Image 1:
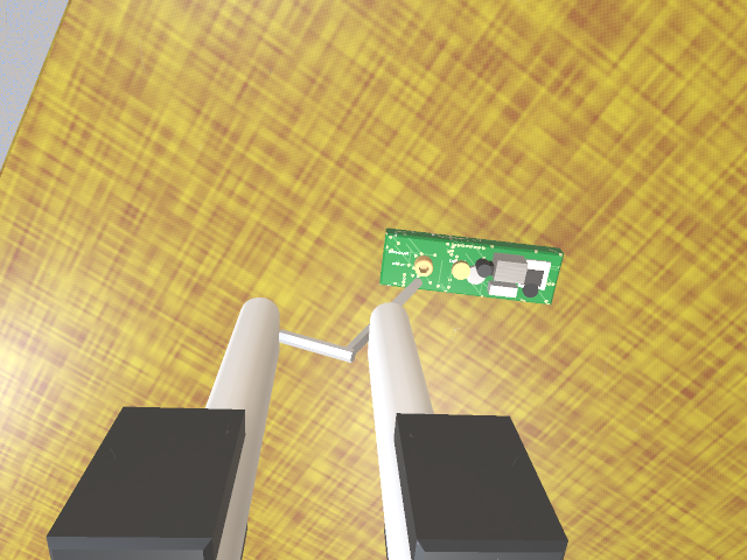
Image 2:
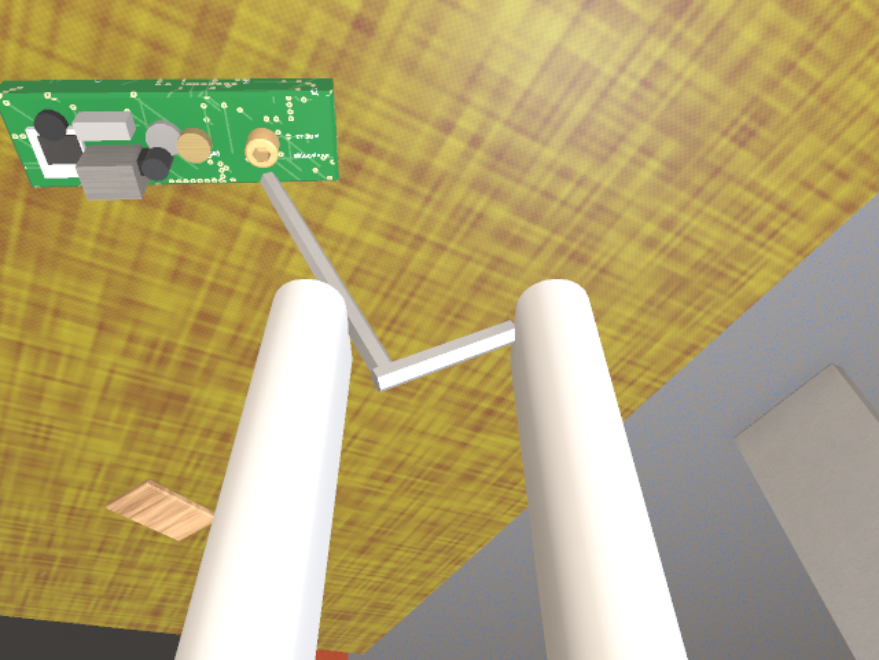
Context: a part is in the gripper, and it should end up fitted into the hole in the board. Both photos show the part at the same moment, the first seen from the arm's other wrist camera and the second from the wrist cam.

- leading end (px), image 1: (418, 282)
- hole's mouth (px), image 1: (424, 268)
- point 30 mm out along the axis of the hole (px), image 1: (427, 303)
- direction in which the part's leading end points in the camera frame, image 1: [0.40, -0.31, 0.86]
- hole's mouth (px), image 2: (261, 154)
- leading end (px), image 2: (268, 179)
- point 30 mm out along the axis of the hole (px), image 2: (247, 238)
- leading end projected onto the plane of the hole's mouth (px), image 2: (272, 150)
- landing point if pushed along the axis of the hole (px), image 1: (417, 270)
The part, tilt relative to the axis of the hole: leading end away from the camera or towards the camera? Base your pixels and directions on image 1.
away
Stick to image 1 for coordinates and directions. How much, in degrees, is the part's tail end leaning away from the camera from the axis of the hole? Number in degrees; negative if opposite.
-4
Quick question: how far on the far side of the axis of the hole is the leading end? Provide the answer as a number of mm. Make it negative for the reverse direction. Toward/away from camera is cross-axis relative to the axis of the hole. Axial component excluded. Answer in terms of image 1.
0.3
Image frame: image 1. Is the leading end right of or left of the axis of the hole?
left
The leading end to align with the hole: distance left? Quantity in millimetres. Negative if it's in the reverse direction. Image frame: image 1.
-2.5
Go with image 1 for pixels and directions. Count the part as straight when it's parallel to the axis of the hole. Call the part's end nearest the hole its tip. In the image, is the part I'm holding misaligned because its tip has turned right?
Yes
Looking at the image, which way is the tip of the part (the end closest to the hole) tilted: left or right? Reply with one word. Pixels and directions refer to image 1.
right
